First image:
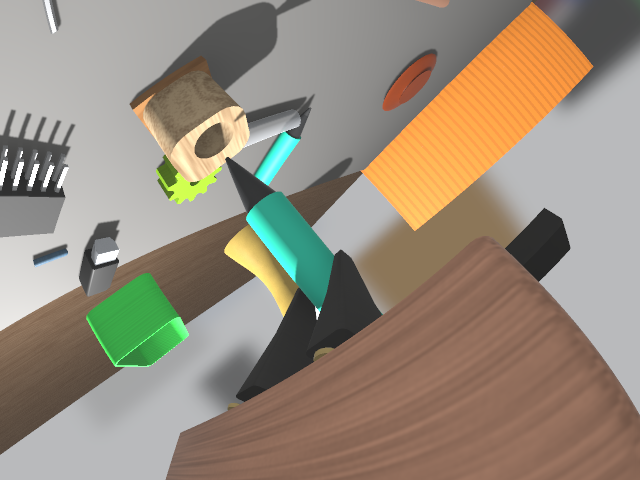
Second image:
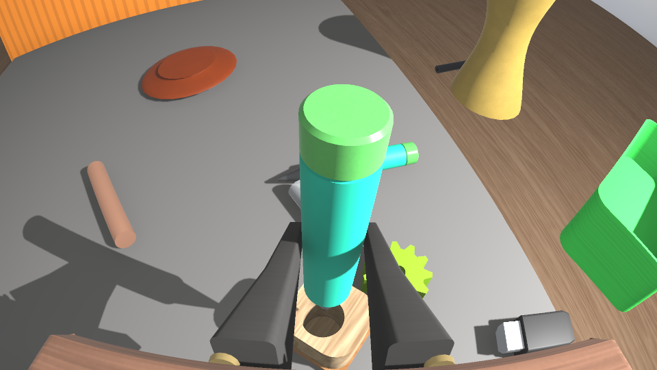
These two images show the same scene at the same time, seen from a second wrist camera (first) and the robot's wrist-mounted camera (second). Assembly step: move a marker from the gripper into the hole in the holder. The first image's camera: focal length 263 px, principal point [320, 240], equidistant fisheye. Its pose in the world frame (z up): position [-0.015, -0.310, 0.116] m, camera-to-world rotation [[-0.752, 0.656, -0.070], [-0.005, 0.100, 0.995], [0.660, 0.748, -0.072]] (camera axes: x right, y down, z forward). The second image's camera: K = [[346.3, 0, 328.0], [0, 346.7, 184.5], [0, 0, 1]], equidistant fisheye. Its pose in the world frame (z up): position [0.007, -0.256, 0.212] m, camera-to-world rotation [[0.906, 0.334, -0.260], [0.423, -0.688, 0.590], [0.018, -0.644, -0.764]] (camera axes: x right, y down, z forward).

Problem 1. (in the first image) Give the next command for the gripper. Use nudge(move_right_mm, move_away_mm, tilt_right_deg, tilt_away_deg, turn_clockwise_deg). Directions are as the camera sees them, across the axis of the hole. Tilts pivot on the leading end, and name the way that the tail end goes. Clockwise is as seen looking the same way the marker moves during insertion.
nudge(0.9, -0.5, 2, 0, 0)
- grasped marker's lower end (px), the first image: [226, 158]
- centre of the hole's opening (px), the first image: [214, 140]
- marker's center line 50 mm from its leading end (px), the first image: [294, 243]
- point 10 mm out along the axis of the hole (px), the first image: [225, 154]
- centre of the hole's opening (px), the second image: [322, 316]
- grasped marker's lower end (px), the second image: [324, 308]
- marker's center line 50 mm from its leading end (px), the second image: [330, 263]
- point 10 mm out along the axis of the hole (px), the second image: [322, 310]
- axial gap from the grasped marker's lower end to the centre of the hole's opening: 12 mm
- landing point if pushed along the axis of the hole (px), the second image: [324, 316]
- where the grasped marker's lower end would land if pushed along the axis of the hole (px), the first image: [213, 142]
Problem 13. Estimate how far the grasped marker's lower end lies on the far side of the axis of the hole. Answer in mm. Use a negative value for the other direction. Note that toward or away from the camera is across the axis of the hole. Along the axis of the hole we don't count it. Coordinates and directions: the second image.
0
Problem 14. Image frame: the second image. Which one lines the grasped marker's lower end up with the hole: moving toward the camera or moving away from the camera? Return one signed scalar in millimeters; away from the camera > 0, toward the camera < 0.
0
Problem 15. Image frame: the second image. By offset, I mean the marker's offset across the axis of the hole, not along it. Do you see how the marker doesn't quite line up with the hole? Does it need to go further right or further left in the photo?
It needs to go further left.
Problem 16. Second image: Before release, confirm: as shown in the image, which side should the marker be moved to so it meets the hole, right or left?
Left
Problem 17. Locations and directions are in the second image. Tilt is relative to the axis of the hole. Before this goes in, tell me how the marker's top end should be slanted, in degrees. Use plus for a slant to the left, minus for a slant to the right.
+2°
